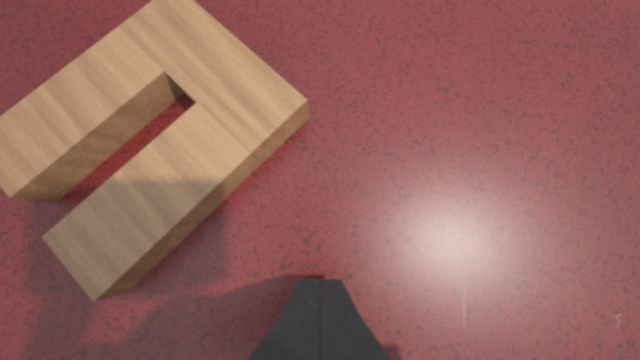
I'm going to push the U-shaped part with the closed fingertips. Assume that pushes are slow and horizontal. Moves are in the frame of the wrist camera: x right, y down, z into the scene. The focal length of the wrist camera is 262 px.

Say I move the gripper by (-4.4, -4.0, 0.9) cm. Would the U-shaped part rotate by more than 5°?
No.
